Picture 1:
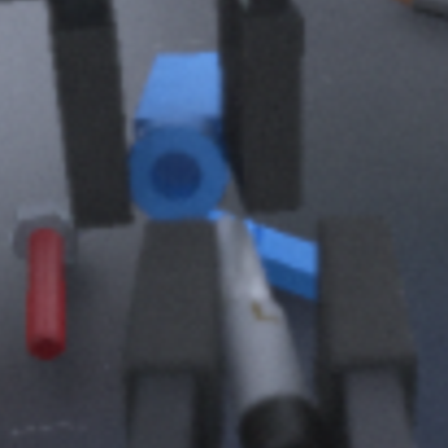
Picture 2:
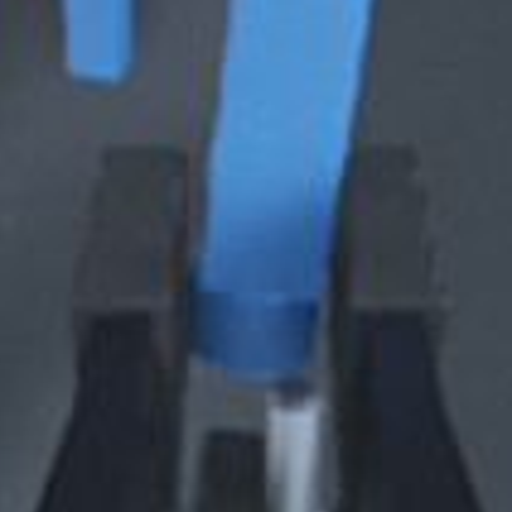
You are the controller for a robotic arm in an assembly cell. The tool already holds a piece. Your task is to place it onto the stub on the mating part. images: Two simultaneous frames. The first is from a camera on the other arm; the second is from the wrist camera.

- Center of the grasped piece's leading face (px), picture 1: (176, 175)
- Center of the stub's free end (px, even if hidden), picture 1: (225, 234)
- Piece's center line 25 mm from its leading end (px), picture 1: (183, 134)
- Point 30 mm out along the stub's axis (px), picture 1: (199, 140)
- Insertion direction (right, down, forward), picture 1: [0.18, 0.52, -0.83]
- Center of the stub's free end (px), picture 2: (294, 387)
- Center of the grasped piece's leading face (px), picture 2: (247, 345)
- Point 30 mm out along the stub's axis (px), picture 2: (299, 165)
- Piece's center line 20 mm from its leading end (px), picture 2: (272, 174)
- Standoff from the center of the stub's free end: 10 mm
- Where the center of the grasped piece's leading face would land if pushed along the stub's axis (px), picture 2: (247, 412)
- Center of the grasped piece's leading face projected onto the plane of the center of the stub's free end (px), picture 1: (183, 208)
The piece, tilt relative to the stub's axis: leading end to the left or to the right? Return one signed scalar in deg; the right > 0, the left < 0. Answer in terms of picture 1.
-5
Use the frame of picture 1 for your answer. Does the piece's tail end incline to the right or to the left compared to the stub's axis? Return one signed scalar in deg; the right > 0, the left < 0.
5
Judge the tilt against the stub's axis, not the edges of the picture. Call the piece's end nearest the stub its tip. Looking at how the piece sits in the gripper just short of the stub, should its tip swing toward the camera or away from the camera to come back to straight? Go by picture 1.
Its tip should swing 13° away from the camera.
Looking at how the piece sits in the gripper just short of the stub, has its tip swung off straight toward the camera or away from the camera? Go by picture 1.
Its tip has swung 13° toward the camera.
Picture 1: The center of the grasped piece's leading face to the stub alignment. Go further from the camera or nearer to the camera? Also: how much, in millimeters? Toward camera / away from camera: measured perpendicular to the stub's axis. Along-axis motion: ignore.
5 mm further
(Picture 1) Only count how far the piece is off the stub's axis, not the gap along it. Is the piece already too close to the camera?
Yes
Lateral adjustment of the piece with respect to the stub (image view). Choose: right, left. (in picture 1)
Right
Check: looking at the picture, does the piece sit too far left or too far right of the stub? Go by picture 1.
Too far left
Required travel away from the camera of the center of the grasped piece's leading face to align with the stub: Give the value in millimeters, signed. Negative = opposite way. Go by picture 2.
4
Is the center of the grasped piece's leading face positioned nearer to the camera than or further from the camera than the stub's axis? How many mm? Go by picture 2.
4 mm nearer
